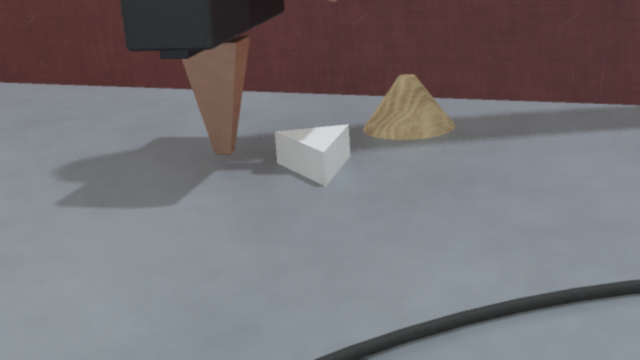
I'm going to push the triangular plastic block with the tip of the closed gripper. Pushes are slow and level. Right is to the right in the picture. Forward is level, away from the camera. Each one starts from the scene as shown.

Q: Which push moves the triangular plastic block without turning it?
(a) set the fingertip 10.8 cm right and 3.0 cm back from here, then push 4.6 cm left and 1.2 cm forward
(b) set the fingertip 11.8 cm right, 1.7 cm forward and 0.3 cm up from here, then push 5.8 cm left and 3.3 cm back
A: (a)
